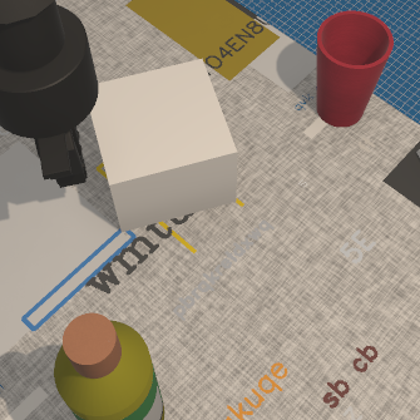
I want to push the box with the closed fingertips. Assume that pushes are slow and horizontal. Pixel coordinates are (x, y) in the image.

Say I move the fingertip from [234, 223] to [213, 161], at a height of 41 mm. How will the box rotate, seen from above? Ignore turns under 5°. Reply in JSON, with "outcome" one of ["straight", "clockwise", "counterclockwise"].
{"outcome": "counterclockwise"}
